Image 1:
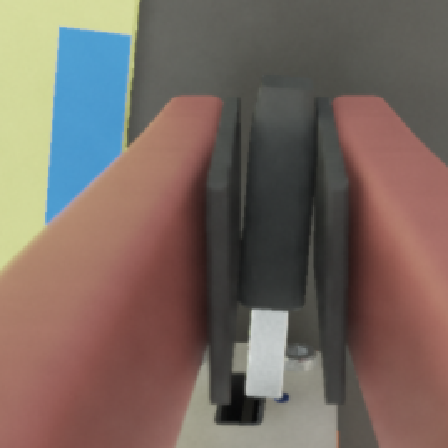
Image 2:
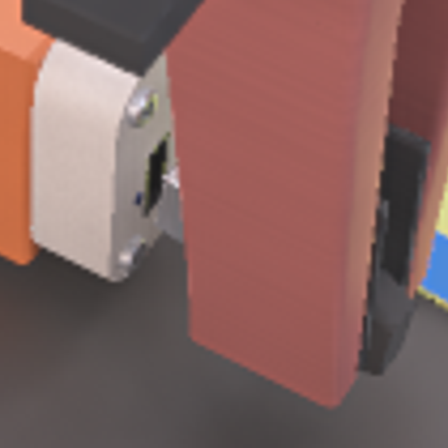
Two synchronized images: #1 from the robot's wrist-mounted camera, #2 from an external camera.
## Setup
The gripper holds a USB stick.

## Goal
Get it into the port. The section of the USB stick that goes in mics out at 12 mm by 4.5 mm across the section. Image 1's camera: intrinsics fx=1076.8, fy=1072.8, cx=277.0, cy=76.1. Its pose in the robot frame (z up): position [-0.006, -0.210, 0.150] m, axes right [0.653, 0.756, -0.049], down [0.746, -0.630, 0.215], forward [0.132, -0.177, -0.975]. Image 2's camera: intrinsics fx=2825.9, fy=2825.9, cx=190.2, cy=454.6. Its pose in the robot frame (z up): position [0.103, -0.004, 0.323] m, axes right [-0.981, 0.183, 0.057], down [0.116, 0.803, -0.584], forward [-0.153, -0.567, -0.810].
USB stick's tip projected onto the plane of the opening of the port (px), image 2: x=146, y=181
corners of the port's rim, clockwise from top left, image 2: x=167, y=135, x=162, y=192, x=145, y=214, x=149, y=156
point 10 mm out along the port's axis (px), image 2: x=217, y=204
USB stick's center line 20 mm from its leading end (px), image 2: x=284, y=267
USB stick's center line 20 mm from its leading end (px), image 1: x=275, y=229
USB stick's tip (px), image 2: x=167, y=191
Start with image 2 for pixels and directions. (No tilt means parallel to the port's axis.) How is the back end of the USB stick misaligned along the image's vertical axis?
Tilted down
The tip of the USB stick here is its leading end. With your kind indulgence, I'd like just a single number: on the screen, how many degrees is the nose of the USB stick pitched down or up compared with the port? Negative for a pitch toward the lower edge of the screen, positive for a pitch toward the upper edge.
+7°
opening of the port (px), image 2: x=156, y=175
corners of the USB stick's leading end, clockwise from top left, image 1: x=247, y=360, x=280, y=362, x=281, y=399, x=245, y=396
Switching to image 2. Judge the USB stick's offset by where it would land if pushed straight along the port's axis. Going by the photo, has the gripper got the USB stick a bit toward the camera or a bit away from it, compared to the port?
A bit toward the camera, 2.9 mm.
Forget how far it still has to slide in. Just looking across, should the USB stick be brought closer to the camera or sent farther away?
farther away
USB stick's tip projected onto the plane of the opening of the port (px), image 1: x=263, y=404
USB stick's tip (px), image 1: x=263, y=379
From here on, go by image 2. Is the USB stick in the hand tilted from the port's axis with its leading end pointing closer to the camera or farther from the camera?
closer
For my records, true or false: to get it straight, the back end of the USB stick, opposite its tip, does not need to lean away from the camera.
True
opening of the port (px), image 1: x=242, y=398
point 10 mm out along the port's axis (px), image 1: x=241, y=328
